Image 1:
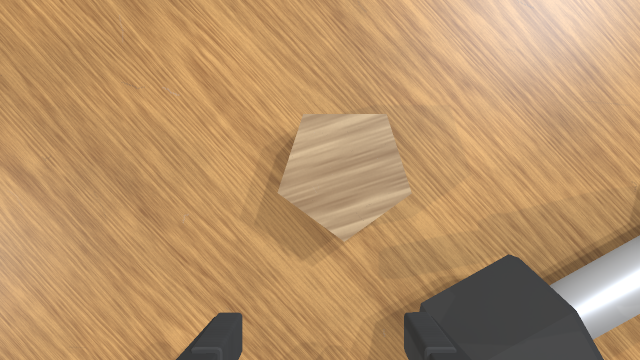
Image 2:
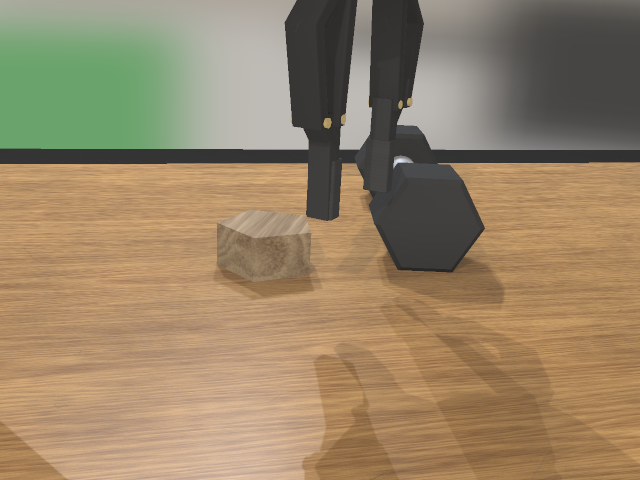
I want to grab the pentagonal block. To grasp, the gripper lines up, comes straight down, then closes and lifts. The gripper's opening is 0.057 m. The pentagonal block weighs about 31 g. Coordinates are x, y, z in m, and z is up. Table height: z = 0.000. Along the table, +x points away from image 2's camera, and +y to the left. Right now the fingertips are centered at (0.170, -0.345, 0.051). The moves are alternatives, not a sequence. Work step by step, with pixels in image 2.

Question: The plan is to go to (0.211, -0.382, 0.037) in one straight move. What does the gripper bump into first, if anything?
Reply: Path of the gripper's tip: (351, 202) to (408, 209)
Height above the table: 0.051 m to 0.037 m
After 0.007 m, a finger hits the dumbbell at (397, 190).
Answer: The dumbbell

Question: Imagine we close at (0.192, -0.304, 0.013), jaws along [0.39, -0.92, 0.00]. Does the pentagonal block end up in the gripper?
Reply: Open fingertips: (226, 256) and (320, 248)
Their height above the table: 0.013 m
Way in: clear.
The fingers overlap it by 0.013 m from their tips.
Width at the pads: 0.044 m
Once gripped, the pads press on it about 20° from head-on.
Weight: about 31 g
Center of mass: (267, 244), 0.013 m horizontally from the middle of where it's gripped
The pads can hold that.
Answer: Yes
